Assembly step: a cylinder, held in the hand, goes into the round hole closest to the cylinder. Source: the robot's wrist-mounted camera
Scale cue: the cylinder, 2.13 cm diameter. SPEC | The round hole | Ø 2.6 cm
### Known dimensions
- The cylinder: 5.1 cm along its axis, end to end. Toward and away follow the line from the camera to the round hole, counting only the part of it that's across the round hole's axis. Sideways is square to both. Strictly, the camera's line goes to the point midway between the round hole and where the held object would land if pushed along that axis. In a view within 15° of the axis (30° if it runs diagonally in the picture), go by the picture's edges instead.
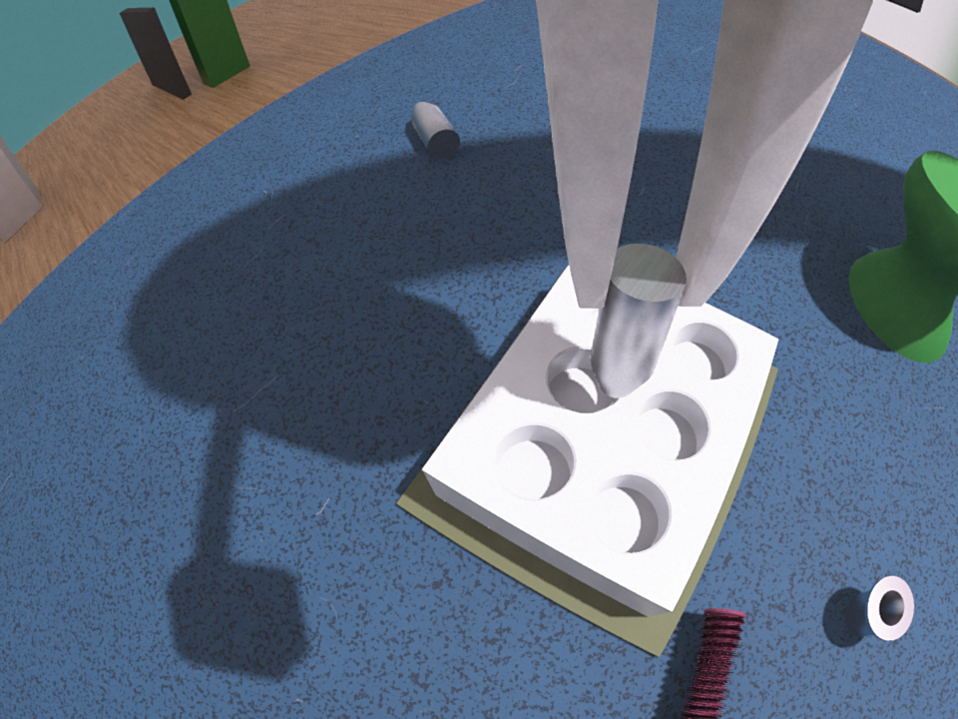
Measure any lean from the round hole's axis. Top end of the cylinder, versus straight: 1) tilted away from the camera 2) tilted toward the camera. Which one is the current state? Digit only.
1

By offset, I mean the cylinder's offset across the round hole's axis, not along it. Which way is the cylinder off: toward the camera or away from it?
Toward the camera, 2 mm.

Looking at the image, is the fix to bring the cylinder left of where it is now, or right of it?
The fix is to bring it left.
